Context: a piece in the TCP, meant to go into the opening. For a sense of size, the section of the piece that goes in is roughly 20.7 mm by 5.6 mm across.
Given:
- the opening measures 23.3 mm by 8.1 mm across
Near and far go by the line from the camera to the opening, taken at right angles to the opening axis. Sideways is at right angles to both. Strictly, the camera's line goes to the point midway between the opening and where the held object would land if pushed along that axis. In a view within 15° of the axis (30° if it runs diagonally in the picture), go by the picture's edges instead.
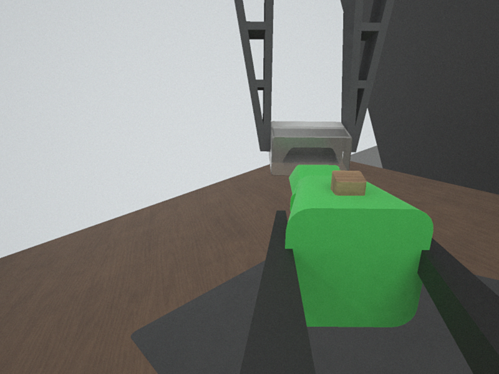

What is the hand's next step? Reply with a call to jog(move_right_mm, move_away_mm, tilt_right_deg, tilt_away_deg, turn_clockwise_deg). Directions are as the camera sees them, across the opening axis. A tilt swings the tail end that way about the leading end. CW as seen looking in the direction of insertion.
jog(0.0, 0.0, 0, 0, 0)
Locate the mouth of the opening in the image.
[311, 156]
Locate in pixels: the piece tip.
[316, 171]
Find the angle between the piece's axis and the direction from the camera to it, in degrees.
23°
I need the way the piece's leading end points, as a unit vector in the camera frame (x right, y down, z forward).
[0.00, -0.40, 0.91]
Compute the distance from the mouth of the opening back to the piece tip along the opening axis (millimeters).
16 mm
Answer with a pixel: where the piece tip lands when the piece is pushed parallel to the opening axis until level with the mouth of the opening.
[311, 156]
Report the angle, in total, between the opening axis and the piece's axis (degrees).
0°
